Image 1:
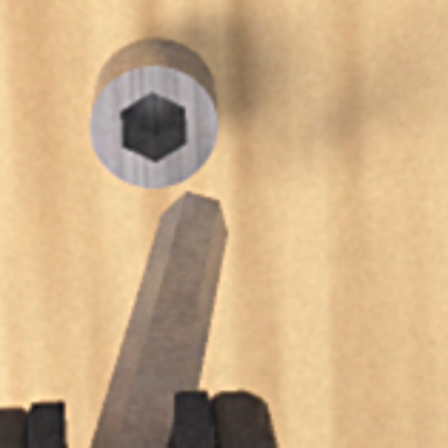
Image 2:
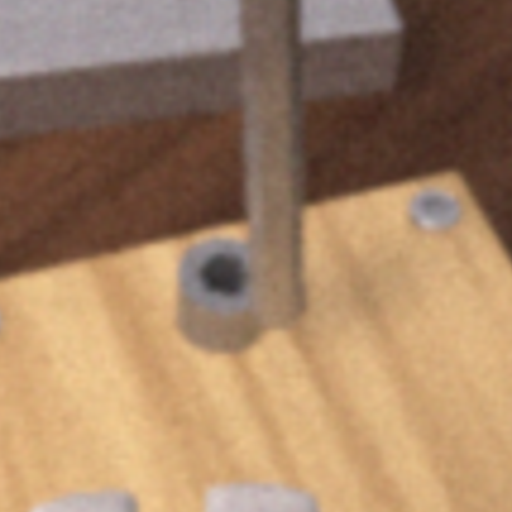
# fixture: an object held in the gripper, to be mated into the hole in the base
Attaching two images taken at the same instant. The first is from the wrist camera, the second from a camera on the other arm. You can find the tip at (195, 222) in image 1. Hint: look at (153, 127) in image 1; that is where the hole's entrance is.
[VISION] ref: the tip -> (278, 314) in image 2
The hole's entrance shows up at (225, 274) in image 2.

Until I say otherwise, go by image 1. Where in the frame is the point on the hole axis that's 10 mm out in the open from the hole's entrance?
(151, 171)
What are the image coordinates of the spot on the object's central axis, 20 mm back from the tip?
(174, 304)
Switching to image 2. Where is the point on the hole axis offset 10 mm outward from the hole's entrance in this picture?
(231, 215)
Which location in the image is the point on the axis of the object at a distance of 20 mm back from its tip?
(275, 183)
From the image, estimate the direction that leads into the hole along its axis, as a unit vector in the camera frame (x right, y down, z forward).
[0.02, 0.70, 0.72]
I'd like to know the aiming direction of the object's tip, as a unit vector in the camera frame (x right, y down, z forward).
[0.11, 0.74, 0.66]
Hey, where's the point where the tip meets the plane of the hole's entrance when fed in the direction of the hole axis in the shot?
(277, 322)
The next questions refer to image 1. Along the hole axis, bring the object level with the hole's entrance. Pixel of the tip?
(195, 215)
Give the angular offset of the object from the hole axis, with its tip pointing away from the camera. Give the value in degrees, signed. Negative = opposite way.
+5
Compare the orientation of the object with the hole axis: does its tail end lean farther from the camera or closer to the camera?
Closer
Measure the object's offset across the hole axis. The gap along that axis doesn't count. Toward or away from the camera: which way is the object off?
Away from the camera
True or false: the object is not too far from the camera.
False
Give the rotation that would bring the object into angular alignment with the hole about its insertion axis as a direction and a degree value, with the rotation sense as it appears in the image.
clockwise 12 deg
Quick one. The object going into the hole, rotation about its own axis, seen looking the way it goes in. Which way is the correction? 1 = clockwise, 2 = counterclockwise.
1
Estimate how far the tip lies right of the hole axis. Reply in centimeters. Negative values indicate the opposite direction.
+0.34
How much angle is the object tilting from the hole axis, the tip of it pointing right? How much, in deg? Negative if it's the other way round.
+5
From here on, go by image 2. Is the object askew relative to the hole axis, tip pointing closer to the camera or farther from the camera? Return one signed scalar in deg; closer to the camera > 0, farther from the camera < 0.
+3
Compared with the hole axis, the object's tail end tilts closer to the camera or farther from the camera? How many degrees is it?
3 degrees farther
